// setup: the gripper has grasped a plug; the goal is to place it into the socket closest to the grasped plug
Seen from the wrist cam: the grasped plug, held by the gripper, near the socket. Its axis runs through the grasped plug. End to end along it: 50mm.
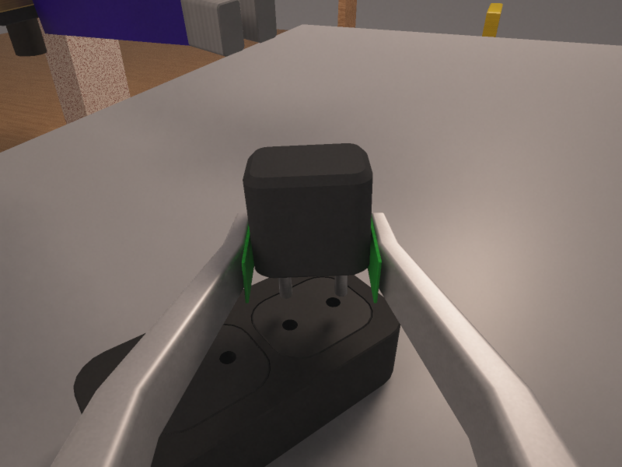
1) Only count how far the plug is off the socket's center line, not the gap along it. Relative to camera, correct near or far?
Near
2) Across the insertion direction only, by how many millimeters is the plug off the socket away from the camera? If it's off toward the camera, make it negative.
+2.3 mm
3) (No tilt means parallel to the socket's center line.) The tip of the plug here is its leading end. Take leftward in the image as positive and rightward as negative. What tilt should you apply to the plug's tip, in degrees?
3°
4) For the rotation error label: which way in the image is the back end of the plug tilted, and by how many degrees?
Left, 3°
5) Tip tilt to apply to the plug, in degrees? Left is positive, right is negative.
+3°
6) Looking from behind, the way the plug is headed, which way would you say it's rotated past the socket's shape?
Clockwise.
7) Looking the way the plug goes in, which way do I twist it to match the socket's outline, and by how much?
Counterclockwise, 37°
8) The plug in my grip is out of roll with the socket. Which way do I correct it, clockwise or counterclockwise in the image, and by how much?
Counterclockwise, by 37°.
